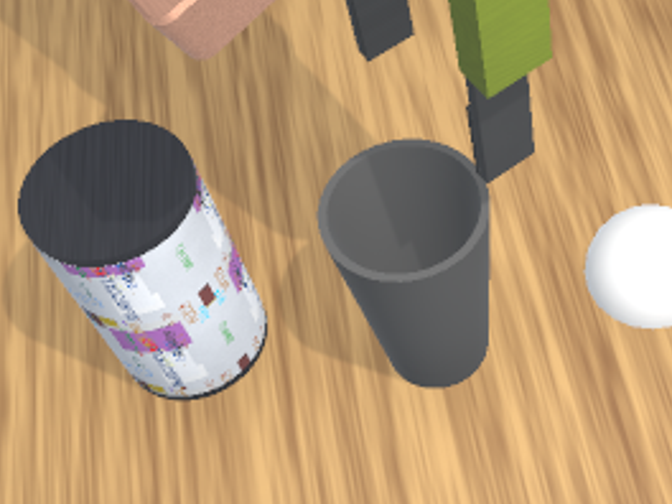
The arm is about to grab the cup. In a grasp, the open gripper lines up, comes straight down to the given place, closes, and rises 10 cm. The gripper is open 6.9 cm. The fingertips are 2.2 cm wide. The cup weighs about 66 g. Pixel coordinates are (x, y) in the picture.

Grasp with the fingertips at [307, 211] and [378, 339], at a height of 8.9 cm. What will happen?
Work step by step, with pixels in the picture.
Way in: clear.
The fingers overlap it by 2.4 cm from their tips.
They only catch its edge, so the first finger pushes it aside.
Answer: A finger catches its edge, and pushes it aside.
